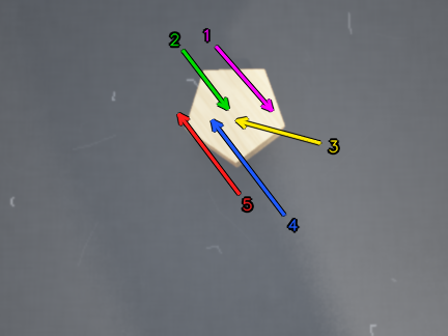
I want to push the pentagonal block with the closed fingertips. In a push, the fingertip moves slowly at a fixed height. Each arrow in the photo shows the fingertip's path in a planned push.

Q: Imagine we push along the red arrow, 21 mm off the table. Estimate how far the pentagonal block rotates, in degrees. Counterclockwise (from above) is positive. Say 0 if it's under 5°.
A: -15
